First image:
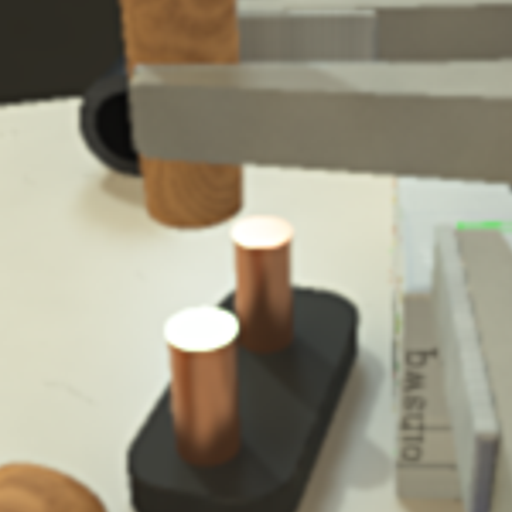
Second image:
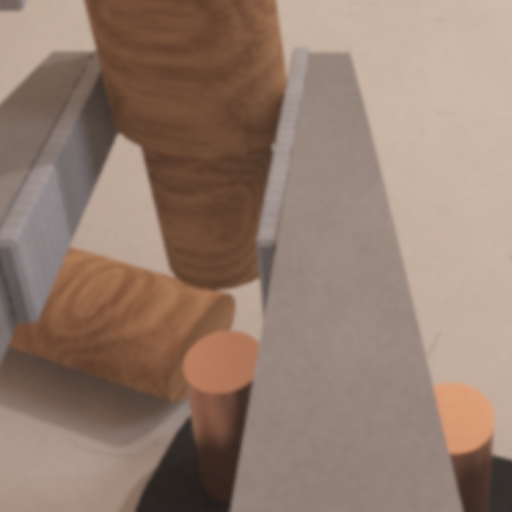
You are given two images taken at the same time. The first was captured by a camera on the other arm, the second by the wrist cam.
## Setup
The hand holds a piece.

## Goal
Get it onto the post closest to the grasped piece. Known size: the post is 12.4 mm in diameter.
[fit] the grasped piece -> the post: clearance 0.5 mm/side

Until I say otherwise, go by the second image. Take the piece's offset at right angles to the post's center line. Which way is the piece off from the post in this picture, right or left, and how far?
Right, 3 mm
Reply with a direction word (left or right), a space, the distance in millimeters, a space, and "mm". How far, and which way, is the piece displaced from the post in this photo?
right 3 mm
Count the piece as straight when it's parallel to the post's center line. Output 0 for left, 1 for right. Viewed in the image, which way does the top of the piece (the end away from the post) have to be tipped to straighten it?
1
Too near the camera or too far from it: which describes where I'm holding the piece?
Too near the camera.
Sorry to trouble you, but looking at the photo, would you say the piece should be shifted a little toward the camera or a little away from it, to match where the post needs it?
away
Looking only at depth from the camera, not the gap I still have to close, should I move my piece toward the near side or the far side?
Toward the far side.
